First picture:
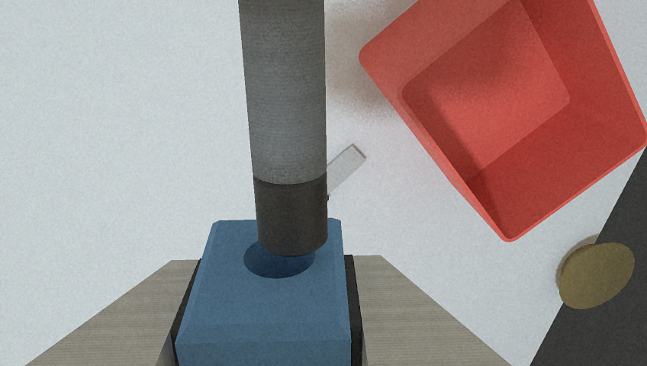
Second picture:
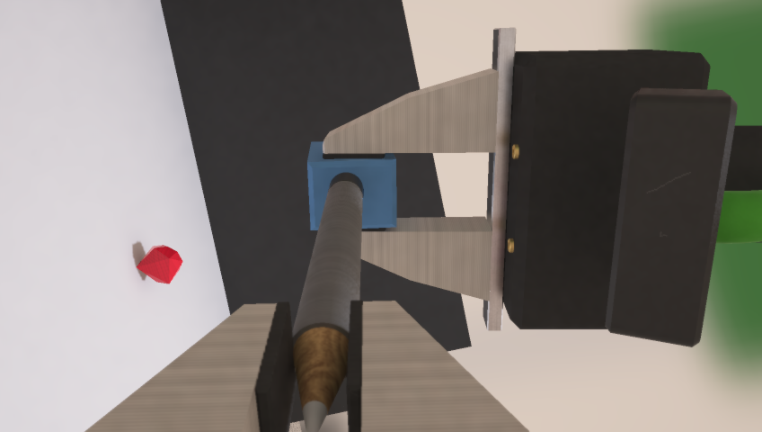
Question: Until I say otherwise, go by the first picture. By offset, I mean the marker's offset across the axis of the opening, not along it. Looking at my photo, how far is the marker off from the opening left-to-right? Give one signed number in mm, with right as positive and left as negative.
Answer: +2.5 mm
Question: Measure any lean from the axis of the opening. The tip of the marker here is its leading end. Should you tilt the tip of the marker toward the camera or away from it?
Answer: away
